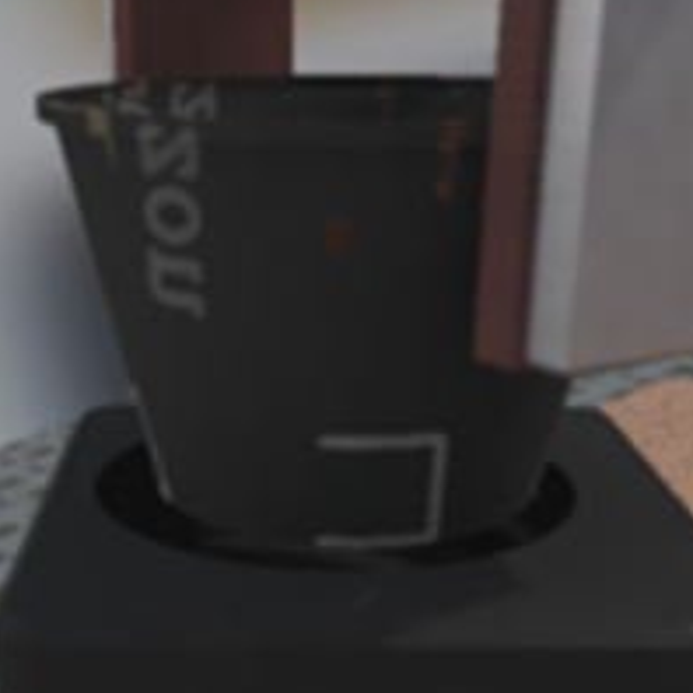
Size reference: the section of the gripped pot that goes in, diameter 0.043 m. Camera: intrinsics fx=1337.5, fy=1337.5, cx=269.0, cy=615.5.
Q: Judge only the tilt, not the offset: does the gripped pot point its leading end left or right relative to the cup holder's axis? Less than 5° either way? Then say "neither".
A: neither
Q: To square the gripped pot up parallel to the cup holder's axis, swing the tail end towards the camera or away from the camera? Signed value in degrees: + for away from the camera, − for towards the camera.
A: 1
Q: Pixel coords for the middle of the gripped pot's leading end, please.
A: (346, 477)
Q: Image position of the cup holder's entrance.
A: (334, 479)
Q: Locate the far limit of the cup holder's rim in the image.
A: (336, 413)
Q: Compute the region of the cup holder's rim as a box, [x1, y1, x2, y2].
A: [94, 413, 576, 571]
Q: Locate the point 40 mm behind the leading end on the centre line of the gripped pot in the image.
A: (354, 109)
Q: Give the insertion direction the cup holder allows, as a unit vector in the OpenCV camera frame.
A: [0.00, 0.91, 0.42]
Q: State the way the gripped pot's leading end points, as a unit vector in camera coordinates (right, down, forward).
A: [0.00, 0.90, 0.43]
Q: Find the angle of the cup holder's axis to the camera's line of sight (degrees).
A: 71°
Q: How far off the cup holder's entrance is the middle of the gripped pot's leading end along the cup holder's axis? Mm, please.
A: 0.4 mm
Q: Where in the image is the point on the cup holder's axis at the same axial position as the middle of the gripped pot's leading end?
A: (334, 476)
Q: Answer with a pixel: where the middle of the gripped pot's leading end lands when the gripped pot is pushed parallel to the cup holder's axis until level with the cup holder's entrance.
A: (346, 480)
